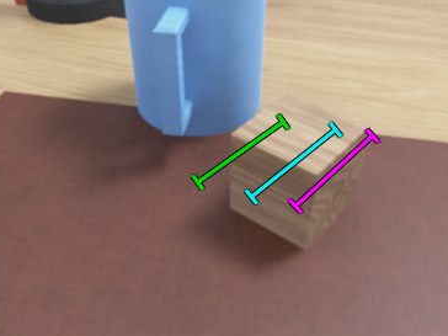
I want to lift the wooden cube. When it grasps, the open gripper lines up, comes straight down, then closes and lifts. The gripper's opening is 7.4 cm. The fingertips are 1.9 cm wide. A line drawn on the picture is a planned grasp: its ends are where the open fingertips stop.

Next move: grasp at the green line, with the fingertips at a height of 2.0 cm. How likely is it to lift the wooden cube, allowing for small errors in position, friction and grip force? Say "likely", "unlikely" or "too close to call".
unlikely
